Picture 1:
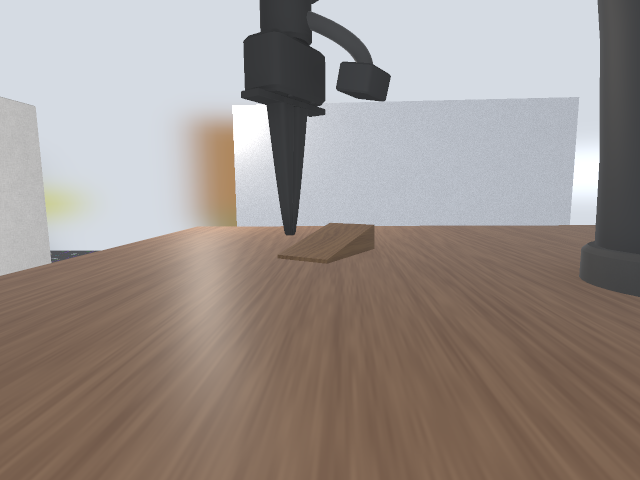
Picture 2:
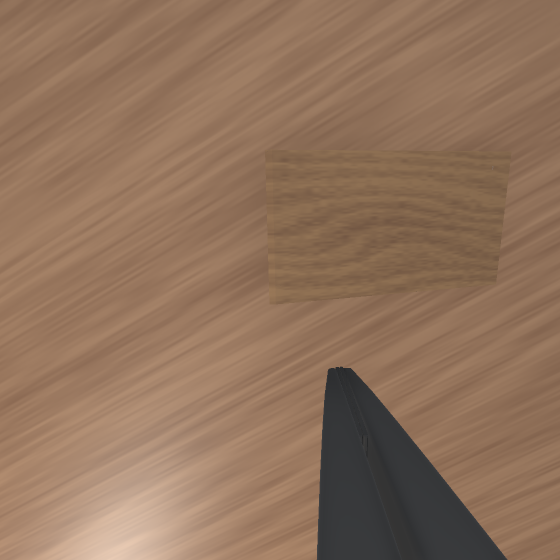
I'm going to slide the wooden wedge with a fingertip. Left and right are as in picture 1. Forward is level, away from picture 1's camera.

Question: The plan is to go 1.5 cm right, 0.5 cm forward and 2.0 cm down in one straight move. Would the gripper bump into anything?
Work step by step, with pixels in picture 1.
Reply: Path of the gripper's tip: (290, 235) to (306, 254)
Height above the table: 1.1 cm to -0.9 cm
After 1.5 cm, a finger hits the table at (302, 246).
Answer: Yes
